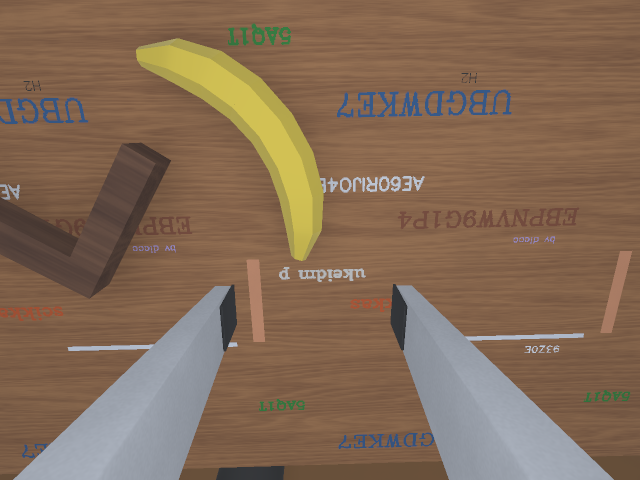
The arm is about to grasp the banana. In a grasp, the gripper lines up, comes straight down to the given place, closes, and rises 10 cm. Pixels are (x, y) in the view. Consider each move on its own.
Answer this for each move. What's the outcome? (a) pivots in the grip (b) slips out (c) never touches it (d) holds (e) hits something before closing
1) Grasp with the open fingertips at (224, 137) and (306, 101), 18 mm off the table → b
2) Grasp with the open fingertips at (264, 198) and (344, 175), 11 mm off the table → d
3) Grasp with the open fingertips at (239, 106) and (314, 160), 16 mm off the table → e
